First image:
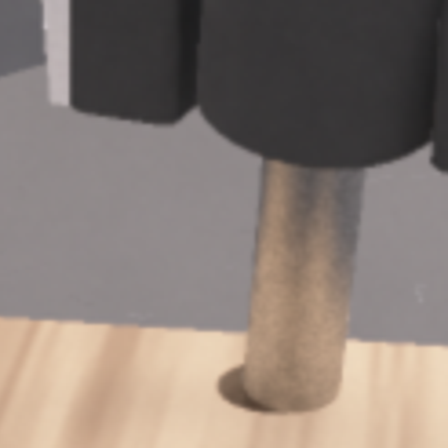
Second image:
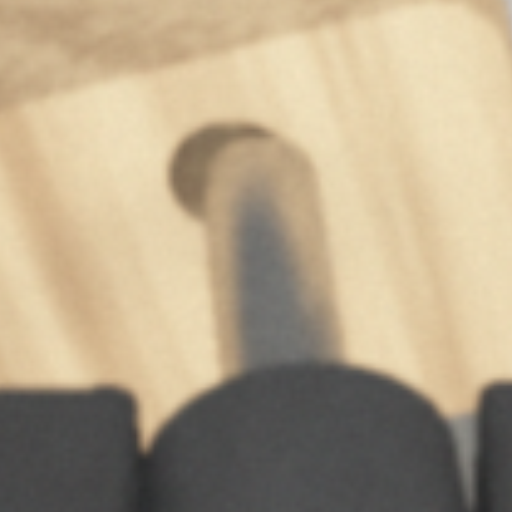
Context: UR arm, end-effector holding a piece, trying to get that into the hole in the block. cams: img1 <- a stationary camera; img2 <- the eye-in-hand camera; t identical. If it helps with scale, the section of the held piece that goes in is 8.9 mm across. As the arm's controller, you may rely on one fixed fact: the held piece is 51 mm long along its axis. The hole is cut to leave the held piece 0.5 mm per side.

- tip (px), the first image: [291, 382]
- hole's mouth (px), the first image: [271, 386]
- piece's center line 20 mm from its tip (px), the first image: [311, 194]
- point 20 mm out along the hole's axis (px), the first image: [279, 182]
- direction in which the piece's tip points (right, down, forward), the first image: [-0.09, 0.84, 0.53]
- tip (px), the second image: [258, 183]
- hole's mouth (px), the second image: [233, 176]
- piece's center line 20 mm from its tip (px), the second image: [284, 374]
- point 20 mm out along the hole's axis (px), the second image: [227, 339]
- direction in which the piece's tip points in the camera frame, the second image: [-0.12, -0.68, 0.73]
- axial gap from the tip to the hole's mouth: 1 mm
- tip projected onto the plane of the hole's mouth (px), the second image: [258, 176]
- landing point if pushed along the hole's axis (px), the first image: [291, 391]
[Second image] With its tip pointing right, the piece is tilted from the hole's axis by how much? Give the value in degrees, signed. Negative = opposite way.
-6
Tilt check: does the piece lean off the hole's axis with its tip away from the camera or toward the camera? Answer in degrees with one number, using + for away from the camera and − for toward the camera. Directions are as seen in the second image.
-7
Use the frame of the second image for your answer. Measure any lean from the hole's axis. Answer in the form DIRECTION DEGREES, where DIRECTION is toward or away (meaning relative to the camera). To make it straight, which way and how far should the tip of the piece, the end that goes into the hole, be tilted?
away 7
